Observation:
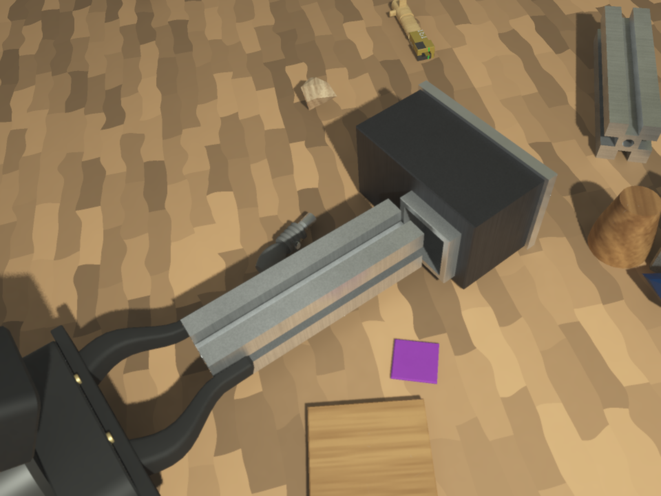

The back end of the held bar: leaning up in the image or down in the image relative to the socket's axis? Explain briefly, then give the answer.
Tip at (405,233)
50 mm back along its center line: (329,279)
If it were straight, that would be at (331,281)
The difference has a component of 2.9 px up in the image
At about 1.93 px/mm, that's 2.9 / 1.93 = 1.5 mm
Its back end leans asin(1.5 / 50) = 2° that way, so its tip points down in the image
=> up
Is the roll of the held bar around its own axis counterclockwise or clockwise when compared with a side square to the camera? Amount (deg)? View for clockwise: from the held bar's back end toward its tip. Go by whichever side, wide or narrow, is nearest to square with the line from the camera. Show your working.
Across its tip, its midline runs from (388,216) to (422,250)
Square to the camera, that would run from (390,209) to (419,256)
So it's rolled about 30° counterclockwise
=> 30° counterclockwise
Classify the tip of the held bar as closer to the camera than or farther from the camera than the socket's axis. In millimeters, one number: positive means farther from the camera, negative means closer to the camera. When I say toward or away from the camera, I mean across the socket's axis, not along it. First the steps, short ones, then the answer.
Tip at (405,233), socket at (422,241)
Gap along the axis ≈ 3.3 mm
Pushed straight in, it lands at (409,230)
Its miss has a component of 3.8 px farther from the camera
Scale that way ≈ 0.78 px/mm
Offset = 3.8 / 0.78 = 4.9 mm
=> 4.9
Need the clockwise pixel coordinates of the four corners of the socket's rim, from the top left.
(404,206), (443,242), (439,275), (402,240)
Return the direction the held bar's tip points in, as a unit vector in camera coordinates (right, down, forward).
[0.83, -0.49, 0.28]
